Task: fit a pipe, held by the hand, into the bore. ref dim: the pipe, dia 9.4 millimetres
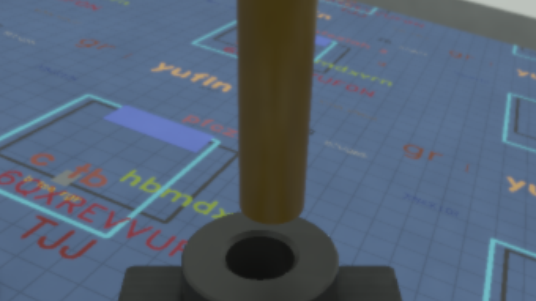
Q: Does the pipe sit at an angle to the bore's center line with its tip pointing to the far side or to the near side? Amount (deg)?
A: far side, 6 deg

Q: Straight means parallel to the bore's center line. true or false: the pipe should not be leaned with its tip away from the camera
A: true

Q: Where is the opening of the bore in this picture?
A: (260, 253)

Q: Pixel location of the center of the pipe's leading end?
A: (271, 202)

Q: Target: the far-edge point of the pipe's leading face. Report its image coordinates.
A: (271, 182)

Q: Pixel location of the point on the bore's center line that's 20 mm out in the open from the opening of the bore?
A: (260, 135)

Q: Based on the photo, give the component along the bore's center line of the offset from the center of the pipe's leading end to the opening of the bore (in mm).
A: 9 mm

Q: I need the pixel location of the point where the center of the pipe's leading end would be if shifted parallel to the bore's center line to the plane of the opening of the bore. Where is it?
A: (271, 251)

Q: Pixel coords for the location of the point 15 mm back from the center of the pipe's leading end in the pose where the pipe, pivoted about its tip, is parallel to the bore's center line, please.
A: (272, 107)
